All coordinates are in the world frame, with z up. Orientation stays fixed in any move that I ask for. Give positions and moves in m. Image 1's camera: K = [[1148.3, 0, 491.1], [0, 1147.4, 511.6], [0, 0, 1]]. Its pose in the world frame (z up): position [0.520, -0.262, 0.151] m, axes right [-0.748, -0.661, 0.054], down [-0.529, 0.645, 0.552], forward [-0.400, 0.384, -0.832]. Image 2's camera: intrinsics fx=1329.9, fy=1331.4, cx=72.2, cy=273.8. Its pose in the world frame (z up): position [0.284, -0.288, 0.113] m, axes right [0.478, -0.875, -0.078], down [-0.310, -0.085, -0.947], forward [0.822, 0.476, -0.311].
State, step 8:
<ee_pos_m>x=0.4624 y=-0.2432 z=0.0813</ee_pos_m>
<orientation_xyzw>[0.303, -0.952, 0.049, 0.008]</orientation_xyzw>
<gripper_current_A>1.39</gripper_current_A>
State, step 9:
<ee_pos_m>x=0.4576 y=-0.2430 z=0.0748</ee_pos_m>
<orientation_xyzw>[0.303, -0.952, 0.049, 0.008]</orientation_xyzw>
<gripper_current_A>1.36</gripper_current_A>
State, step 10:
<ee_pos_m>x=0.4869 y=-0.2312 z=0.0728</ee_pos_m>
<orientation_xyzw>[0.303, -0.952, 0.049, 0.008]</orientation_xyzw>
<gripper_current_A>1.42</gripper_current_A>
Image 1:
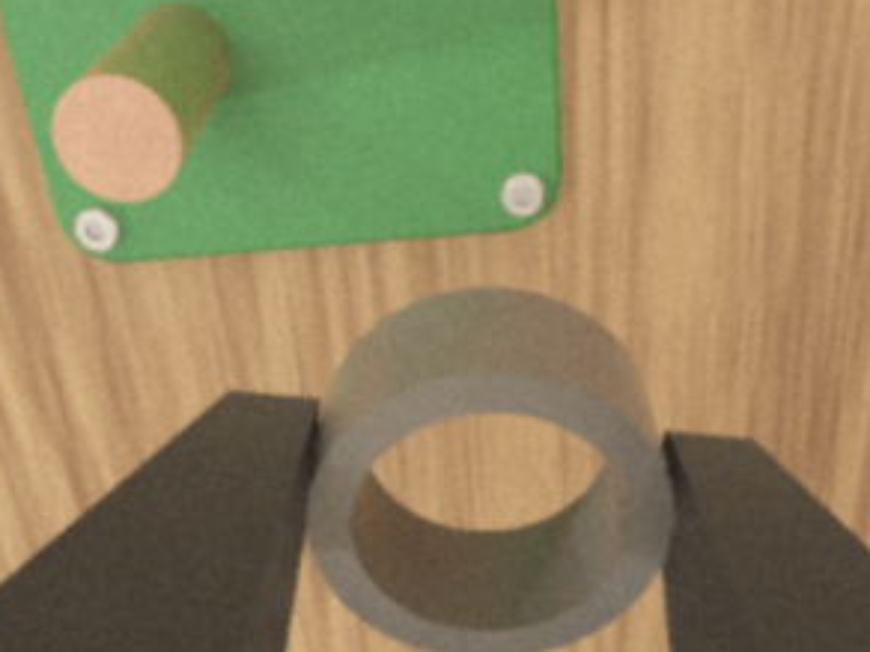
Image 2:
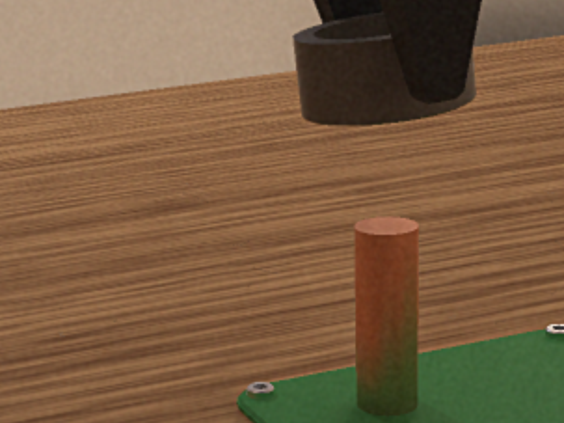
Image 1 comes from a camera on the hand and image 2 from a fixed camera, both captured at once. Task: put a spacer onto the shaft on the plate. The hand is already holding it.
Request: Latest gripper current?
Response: 1.42 A

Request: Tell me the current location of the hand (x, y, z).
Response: x=0.4869 y=-0.2312 z=0.0728

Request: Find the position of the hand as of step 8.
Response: x=0.4624 y=-0.2432 z=0.0813

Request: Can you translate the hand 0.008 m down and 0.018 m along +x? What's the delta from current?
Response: x=0.0180 y=0.0000 z=-0.0080

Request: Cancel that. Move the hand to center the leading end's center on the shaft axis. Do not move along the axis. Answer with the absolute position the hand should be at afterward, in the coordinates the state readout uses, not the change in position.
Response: x=0.5223 y=-0.2207 z=0.0728
